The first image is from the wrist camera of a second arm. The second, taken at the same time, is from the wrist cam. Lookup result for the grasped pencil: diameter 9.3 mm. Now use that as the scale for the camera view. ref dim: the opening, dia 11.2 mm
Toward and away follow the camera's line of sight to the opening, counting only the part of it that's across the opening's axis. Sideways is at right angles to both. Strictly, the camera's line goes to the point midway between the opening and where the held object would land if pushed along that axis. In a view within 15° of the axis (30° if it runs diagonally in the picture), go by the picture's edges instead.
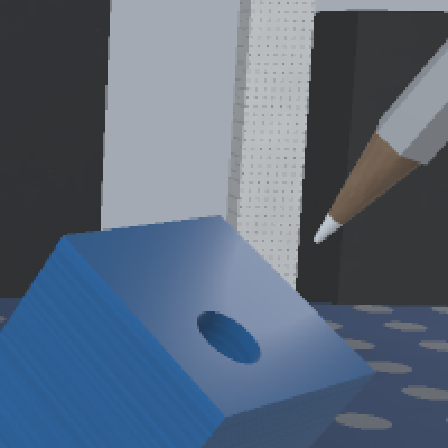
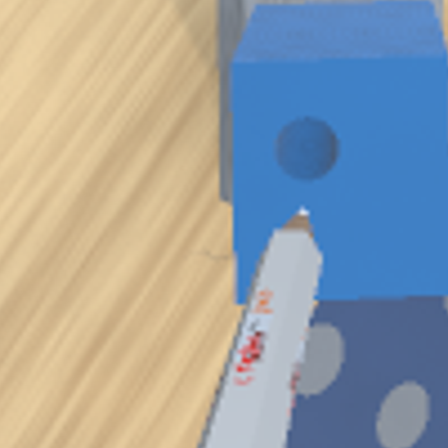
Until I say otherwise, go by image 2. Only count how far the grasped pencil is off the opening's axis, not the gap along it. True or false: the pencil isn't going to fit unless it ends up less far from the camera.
True

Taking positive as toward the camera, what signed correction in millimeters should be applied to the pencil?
+4.1 mm

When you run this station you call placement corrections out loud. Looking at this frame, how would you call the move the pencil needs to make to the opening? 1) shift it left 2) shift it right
1

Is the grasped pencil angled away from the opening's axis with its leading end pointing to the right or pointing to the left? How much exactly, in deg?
Right, 3°

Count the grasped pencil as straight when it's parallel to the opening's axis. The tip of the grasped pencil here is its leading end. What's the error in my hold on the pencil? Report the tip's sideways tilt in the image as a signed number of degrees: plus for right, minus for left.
3°
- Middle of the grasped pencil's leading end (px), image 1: [316, 241]
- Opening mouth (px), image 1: [228, 337]
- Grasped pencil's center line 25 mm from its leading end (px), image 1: [426, 115]
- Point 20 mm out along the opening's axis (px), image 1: [302, 243]
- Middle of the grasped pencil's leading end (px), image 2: [303, 211]
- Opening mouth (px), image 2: [306, 149]
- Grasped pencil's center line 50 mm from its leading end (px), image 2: [266, 351]
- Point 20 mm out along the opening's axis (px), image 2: [301, 186]
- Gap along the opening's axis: 1.98 cm
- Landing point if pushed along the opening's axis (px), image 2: [308, 172]
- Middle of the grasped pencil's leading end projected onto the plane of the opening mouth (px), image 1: [243, 333]

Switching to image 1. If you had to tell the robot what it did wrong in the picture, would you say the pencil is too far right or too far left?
I'd say it's too far right.

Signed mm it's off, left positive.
-1.4 mm
